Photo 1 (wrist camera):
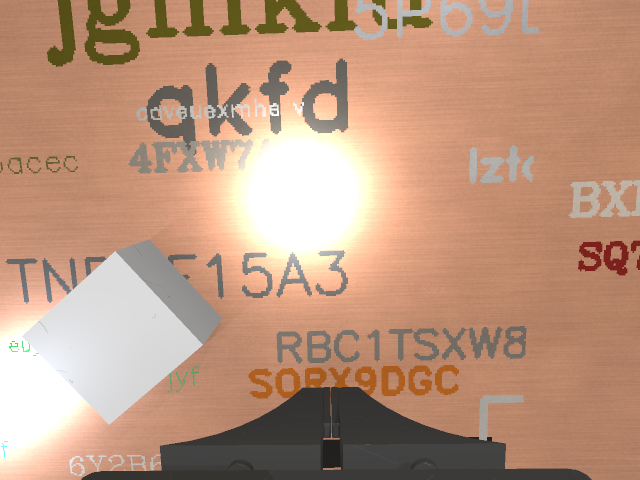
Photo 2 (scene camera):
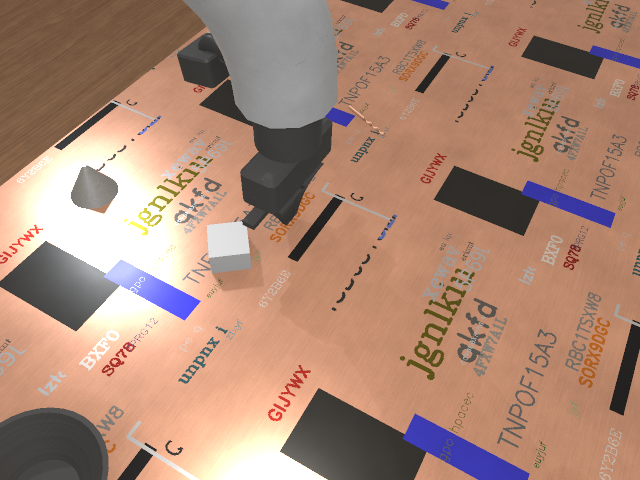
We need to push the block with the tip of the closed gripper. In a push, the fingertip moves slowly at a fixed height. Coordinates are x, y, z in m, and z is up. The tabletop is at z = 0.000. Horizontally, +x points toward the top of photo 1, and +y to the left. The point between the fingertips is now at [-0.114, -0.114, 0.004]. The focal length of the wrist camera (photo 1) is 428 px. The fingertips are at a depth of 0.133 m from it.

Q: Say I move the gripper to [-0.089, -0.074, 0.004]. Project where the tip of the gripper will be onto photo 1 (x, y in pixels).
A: [200, 313]

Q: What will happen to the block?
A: It slides, and turns counterclockwise by about 20° (seen from above).
